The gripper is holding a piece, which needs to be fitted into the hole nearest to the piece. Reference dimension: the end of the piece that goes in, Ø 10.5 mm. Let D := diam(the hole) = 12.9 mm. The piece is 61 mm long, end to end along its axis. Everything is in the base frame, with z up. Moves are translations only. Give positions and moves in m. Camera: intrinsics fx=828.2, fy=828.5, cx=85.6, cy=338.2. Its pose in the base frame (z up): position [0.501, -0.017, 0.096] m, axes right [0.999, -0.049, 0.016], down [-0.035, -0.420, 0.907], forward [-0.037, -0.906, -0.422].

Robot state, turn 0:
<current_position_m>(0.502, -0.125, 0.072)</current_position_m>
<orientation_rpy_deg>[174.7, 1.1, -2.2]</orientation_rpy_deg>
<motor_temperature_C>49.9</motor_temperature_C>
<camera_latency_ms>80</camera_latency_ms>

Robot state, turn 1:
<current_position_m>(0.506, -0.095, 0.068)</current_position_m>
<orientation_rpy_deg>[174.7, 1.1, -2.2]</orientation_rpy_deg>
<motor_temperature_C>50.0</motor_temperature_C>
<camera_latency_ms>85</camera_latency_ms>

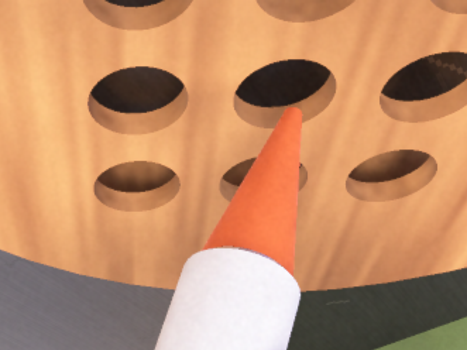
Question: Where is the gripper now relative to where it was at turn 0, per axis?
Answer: (0.004, 0.030, -0.004)
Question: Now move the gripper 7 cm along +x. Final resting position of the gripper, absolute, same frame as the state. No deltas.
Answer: (0.576, -0.095, 0.068)
